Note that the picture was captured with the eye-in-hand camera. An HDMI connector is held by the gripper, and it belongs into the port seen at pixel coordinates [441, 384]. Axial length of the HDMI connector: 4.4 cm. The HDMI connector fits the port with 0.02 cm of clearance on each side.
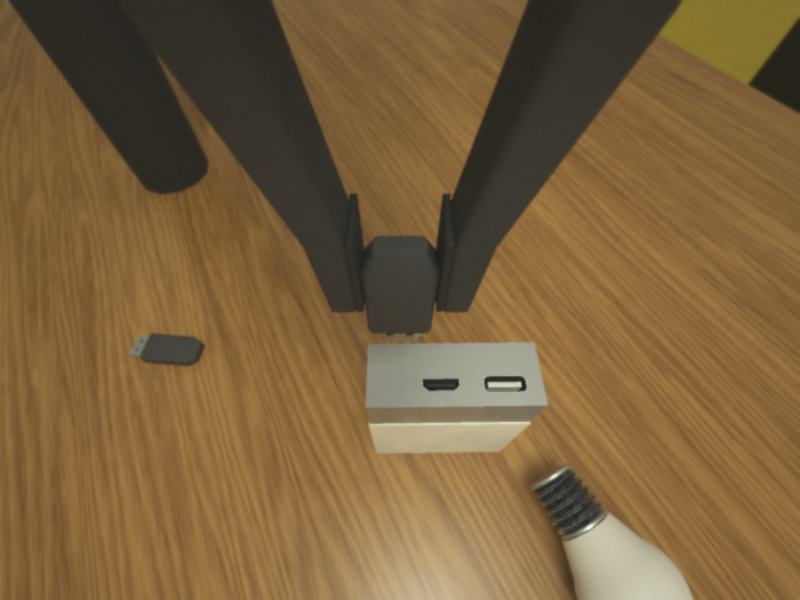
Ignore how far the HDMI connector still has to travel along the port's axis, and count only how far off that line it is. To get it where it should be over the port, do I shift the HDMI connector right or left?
right
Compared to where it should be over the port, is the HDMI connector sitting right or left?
left
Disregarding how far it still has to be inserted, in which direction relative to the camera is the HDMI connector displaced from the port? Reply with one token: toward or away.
away
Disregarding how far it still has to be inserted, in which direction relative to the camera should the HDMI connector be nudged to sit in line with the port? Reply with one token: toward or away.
toward
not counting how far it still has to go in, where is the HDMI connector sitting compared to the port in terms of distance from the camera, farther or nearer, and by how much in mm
farther, 1.9 mm
